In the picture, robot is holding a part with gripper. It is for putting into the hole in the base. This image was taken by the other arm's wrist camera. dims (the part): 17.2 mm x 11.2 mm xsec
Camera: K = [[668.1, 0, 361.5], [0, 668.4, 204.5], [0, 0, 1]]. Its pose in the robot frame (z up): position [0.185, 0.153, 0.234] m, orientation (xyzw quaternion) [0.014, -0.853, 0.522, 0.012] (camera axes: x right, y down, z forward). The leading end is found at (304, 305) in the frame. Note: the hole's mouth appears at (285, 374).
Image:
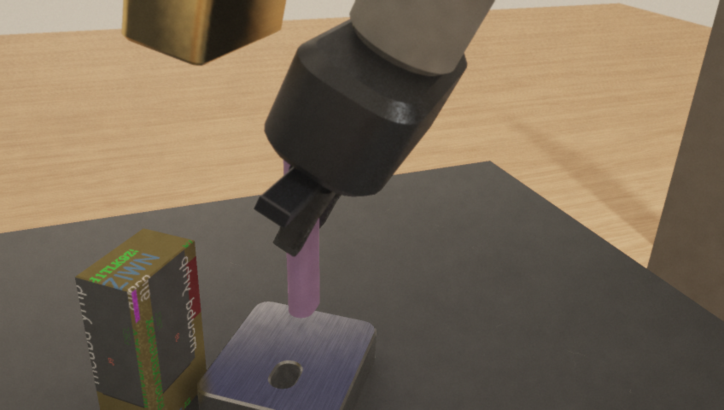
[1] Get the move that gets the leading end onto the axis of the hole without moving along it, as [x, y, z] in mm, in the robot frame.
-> [9.2, -2.5, 0.0]

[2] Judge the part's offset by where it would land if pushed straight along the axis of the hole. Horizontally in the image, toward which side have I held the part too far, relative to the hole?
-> The right.

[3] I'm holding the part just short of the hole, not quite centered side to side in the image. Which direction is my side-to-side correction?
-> Leftward.

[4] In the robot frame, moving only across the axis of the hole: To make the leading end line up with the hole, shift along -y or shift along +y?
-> -y

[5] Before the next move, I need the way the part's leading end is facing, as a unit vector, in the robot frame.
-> [-0.01, -0.03, -1.00]

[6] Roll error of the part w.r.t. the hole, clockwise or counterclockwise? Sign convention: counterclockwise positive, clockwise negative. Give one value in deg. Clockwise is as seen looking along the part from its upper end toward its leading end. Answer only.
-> -3

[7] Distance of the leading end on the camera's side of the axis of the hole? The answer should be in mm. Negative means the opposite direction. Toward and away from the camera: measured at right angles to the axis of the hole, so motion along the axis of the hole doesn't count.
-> 3.4

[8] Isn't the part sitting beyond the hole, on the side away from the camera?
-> No

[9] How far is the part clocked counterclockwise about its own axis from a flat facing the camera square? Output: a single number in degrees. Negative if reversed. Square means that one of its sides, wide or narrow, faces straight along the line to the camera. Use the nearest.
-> -25
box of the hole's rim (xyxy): [270, 361, 300, 387]
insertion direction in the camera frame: [-0.04, 0.89, 0.46]
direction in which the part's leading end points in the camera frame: [-0.02, 0.87, 0.48]
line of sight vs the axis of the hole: 49 degrees
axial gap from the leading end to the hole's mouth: 41.3 mm
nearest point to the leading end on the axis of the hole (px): (284, 301)
